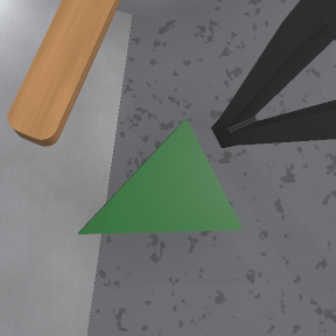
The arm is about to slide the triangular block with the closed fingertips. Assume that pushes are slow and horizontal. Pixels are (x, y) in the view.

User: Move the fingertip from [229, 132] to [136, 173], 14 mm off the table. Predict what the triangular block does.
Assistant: It slides, and turns counterclockwise by about 35° (seen from above).
